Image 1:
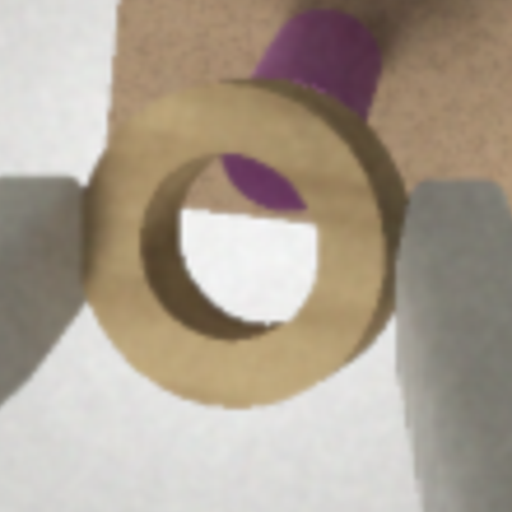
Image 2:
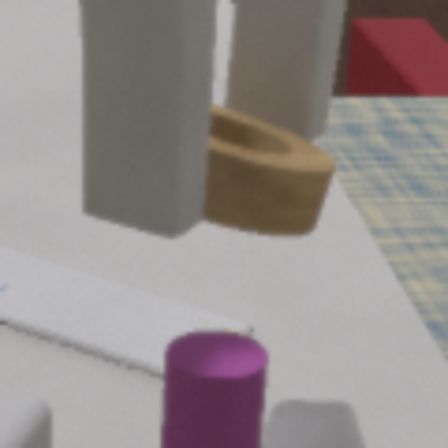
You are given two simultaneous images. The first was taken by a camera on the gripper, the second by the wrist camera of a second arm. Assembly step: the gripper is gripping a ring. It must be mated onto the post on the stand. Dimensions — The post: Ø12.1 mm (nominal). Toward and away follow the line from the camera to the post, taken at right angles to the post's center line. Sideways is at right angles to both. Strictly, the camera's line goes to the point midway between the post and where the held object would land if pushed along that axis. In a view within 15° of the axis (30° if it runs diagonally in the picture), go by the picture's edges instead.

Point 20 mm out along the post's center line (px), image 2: x=227, y=196
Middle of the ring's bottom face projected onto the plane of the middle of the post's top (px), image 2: x=200, y=350
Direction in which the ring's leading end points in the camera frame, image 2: [-0.32, 0.91, 0.24]

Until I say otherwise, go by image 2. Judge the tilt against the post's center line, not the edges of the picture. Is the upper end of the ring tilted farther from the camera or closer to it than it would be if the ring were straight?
farther

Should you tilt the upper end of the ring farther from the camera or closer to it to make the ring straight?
closer
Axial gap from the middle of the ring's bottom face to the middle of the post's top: 19.8 mm
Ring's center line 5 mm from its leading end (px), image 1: x=241, y=242

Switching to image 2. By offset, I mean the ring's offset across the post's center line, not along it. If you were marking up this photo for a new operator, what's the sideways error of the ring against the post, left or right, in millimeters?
Left, 1.9 mm
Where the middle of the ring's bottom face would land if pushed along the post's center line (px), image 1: x=292, y=167
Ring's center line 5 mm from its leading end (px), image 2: x=223, y=154

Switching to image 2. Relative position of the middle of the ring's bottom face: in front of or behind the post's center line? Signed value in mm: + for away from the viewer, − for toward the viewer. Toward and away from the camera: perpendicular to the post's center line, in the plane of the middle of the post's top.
0.4
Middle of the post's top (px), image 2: x=217, y=353
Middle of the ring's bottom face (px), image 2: x=210, y=195
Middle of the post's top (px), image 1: x=287, y=147
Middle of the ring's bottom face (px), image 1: x=265, y=232
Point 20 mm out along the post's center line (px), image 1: x=258, y=210

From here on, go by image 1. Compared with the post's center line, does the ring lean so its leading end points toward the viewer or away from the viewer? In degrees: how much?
Away, 2°

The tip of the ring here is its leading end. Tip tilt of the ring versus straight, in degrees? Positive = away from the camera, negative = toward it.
+2°
